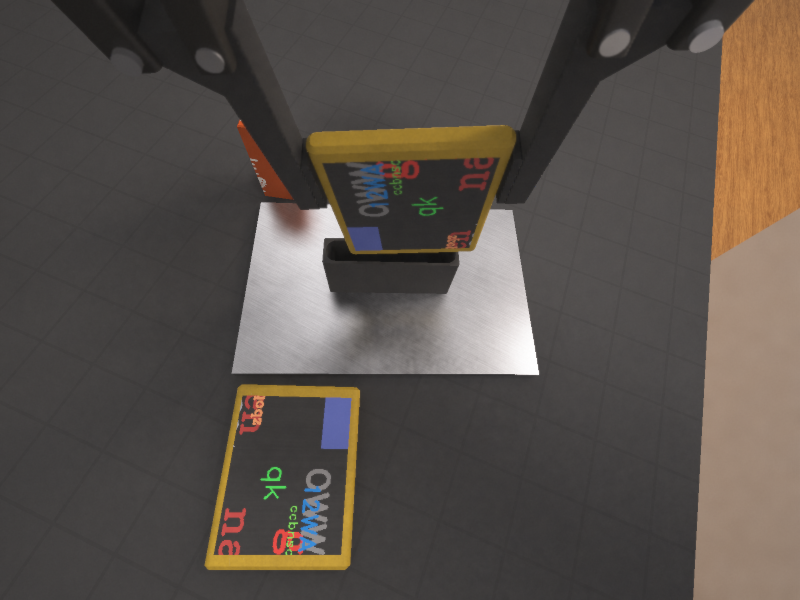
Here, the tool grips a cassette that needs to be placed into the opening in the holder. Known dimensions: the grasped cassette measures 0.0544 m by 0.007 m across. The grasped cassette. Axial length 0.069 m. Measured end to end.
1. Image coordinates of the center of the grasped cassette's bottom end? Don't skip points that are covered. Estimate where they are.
(412, 246)

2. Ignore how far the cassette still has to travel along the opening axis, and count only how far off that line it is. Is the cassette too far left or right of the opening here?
right

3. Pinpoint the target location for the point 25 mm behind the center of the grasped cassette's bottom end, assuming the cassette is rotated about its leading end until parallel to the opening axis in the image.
(418, 210)

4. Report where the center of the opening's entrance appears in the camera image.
(391, 251)

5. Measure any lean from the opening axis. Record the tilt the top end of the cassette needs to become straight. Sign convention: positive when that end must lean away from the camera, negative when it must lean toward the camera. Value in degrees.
8°

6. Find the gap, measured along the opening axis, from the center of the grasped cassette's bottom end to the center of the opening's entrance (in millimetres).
5

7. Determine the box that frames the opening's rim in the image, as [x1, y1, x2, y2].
[326, 240, 455, 263]

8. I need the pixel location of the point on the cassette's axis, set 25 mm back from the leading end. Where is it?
(411, 218)

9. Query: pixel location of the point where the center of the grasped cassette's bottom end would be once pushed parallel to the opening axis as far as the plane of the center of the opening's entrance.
(411, 252)

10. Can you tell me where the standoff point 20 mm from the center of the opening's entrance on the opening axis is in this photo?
(393, 225)

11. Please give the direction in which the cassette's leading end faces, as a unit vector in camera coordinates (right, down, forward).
[0.04, 0.27, 0.96]

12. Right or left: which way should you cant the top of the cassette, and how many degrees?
Right, 5 degrees

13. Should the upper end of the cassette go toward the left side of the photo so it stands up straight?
No

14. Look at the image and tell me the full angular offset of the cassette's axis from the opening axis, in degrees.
10
